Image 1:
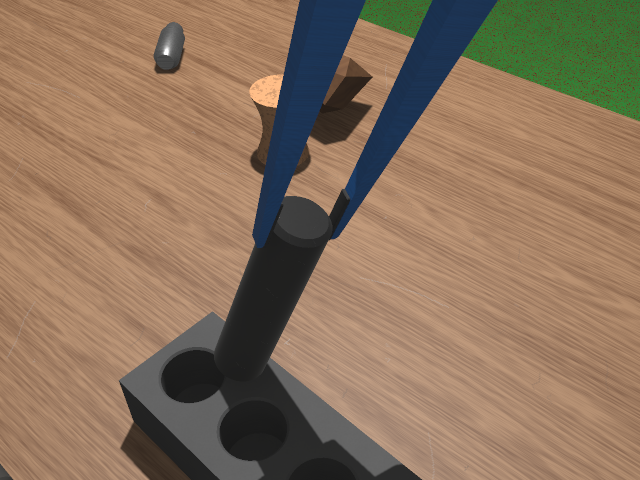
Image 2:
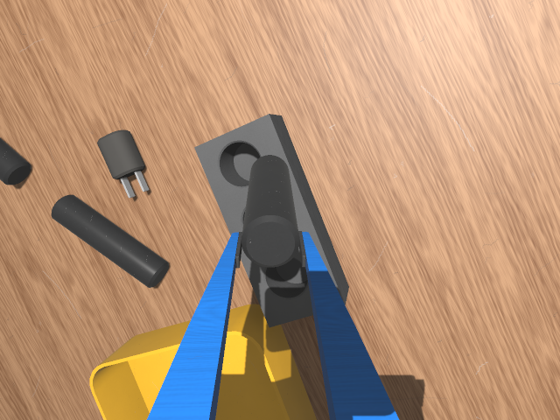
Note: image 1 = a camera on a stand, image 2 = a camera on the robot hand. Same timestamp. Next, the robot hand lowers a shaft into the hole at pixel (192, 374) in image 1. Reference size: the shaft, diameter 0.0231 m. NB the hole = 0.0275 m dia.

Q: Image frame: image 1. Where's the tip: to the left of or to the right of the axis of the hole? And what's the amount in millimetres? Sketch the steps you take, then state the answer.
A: Tip at [239, 359], hole at [192, 374]
Gap along the axis ≈ 4.2 mm
Pushed straight in, it lands at [240, 365]
Its miss has a component of 48.1 px to the right
Scale that way ≈ 2.33 px/mm
Offset = 48.1 / 2.33 = 20.6 mm
Final answer: Right, 20.6 mm
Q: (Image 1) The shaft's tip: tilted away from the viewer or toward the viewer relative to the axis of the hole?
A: Away
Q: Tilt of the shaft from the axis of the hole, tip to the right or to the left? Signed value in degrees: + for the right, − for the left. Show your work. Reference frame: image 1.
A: Tip at [239, 359]
50 mm back along its center line: [268, 293]
If it were straight, that would be at [227, 281]
The difference has a component of 37.0 px to the right
At about 2.63 px/mm, that's 37.0 / 2.63 = 14.1 mm
Its back end leans asin(14.1 / 50) = 16° that way, so its tip points to the left
Final answer: -16
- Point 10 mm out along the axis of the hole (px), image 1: [189, 360]
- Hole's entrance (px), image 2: [239, 164]
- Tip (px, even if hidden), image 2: [269, 172]
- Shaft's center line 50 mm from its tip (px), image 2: [270, 203]
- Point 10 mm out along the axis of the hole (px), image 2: [234, 166]
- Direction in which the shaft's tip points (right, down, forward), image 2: [-0.03, -0.38, 0.93]
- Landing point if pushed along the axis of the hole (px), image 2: [271, 172]
